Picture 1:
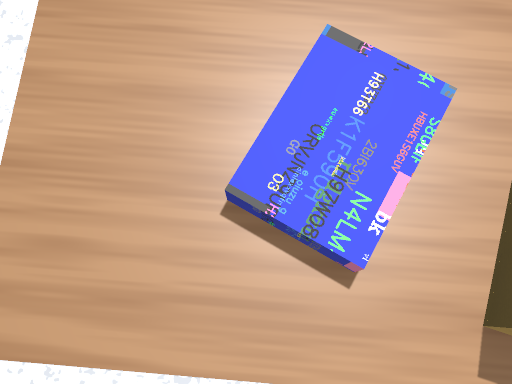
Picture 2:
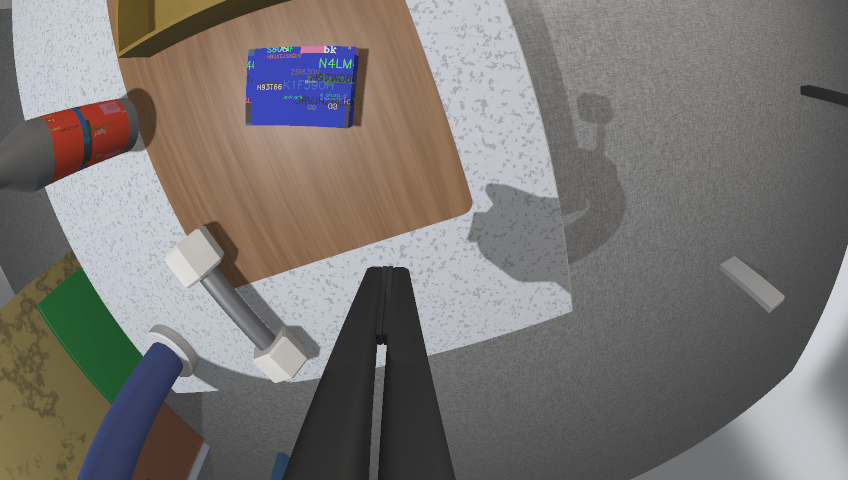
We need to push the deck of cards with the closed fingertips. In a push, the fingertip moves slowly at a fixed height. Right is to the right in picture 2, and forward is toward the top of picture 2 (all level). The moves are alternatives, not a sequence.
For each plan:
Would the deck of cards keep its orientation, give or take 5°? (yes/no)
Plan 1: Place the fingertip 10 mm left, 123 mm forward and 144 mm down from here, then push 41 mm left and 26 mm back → no
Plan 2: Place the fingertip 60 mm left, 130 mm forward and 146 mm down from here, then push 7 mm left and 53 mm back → no
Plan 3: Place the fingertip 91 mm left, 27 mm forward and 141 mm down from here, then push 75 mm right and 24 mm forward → no
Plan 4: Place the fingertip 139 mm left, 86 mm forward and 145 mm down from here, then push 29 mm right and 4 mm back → yes
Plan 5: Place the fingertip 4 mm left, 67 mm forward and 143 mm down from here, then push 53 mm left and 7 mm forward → yes
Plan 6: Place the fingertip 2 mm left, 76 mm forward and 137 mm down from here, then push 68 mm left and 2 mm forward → yes
